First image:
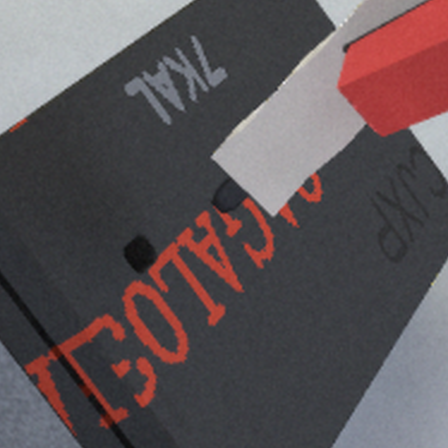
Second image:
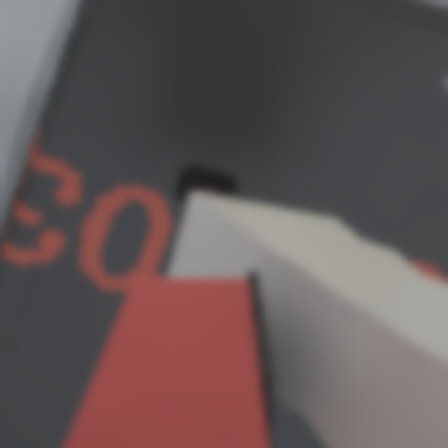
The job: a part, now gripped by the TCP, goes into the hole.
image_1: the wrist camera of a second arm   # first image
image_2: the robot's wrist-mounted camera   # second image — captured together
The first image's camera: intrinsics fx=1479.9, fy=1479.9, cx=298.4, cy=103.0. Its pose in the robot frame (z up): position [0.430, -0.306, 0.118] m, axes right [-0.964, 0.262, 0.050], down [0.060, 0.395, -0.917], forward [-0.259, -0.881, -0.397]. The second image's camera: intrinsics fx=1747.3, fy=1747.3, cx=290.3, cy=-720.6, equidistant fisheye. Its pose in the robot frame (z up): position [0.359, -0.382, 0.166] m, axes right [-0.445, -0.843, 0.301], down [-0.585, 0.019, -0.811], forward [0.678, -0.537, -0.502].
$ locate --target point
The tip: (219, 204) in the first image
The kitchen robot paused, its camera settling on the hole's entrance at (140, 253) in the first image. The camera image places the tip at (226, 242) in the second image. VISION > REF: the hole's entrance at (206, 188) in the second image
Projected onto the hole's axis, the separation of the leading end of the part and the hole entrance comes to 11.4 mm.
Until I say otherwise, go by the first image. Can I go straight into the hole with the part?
No. Swing the part's back end 11° toward the bottom of the picture and 11° nearer to the camera, pivoting on its tip. Move the part 1.1 mm nearer to the camera. Then push it straight in.
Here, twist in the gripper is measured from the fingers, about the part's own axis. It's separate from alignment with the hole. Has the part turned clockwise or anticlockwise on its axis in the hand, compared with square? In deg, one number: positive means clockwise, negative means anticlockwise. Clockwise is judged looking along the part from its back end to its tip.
15
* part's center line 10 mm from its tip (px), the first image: (283, 141)
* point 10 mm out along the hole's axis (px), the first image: (204, 213)
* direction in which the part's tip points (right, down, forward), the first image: [-0.67, 0.67, 0.31]
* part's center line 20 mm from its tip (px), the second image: (323, 311)
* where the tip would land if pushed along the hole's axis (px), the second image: (217, 195)
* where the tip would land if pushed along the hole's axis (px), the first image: (146, 251)
